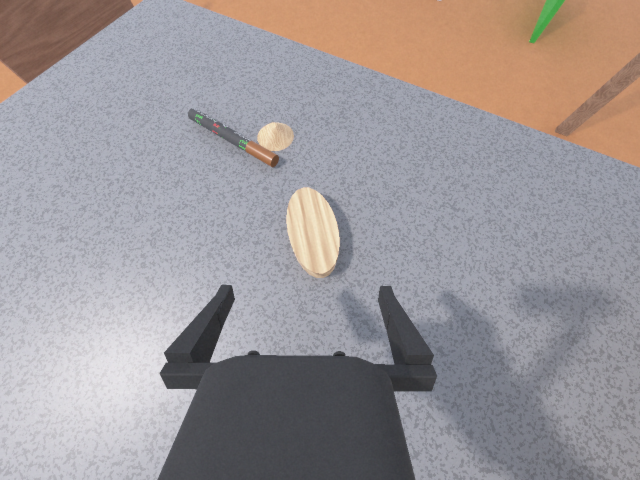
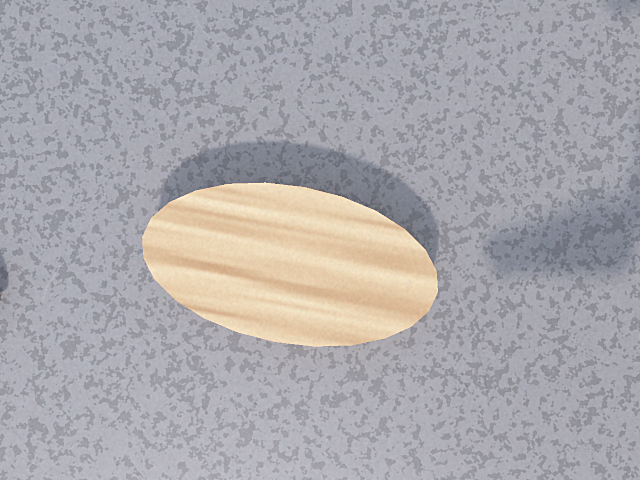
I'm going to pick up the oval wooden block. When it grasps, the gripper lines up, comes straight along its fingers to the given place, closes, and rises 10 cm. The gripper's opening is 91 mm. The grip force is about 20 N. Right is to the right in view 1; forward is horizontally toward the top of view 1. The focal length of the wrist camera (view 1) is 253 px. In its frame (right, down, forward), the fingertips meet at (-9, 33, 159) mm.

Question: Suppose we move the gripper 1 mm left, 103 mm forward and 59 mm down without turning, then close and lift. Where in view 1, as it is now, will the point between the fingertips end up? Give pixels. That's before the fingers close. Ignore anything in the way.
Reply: (310, 198)

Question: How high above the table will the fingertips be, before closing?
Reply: 45 mm

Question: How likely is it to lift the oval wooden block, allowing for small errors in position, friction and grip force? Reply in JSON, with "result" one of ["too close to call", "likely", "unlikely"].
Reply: {"result": "unlikely"}

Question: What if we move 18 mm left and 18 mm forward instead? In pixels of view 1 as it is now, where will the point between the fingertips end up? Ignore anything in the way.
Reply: (279, 265)

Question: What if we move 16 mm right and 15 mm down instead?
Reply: (330, 296)

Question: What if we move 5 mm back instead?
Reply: (305, 301)

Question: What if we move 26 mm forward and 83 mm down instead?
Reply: (311, 280)
